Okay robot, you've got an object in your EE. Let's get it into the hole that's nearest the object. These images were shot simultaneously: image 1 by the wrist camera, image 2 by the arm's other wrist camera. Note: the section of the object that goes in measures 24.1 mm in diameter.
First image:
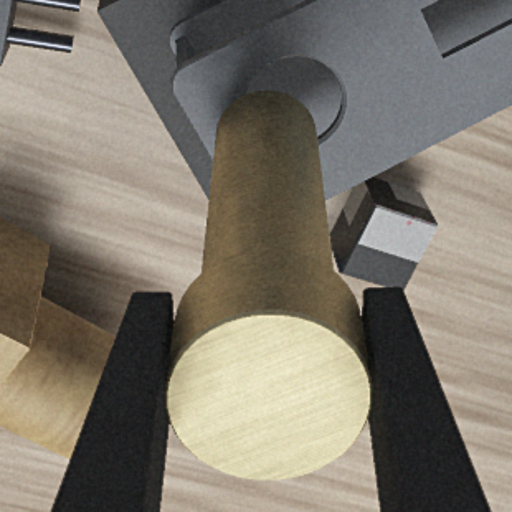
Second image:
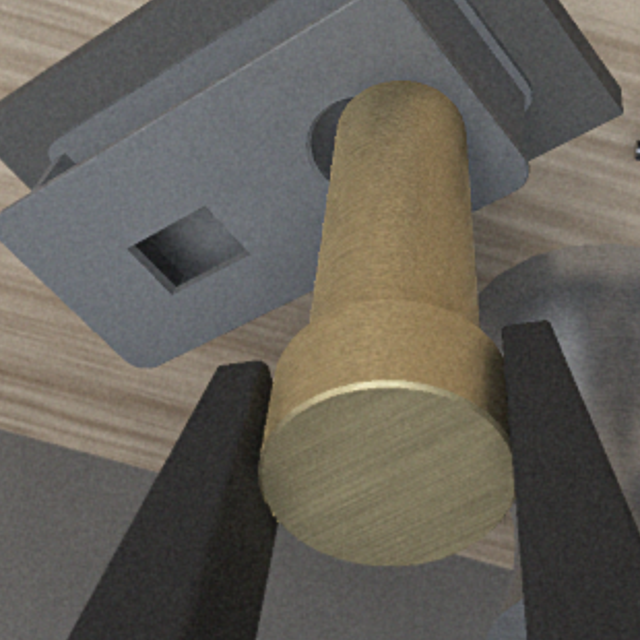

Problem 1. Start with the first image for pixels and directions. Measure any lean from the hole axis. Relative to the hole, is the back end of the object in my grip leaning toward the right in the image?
No

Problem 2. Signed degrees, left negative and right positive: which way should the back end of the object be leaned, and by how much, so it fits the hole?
+7°

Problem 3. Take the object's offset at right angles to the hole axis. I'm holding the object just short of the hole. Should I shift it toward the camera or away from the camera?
I should shift it toward the camera.

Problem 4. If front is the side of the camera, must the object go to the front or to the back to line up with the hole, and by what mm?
To the front, 3.7 mm.

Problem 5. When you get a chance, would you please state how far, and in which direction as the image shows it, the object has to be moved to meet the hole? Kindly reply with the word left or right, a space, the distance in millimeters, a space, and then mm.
right 8.5 mm
